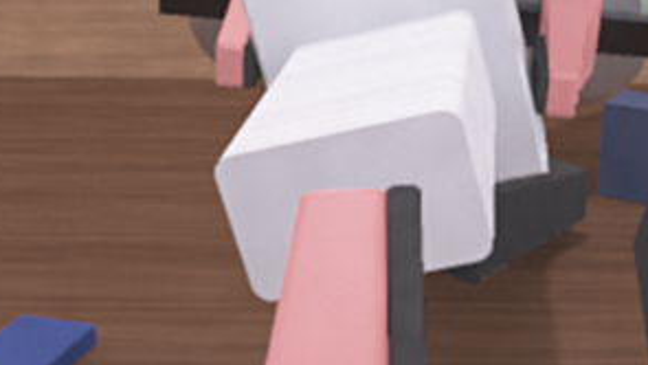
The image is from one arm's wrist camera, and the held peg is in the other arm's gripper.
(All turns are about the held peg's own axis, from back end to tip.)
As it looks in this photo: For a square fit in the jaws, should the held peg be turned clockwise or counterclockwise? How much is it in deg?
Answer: Clockwise, 18 degrees
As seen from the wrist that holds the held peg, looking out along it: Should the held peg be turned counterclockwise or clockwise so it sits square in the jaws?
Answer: Counterclockwise
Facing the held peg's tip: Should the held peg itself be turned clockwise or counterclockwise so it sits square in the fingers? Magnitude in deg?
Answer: Clockwise, 18 degrees
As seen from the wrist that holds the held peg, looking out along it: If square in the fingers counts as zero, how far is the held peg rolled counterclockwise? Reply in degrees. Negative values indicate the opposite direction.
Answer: -18
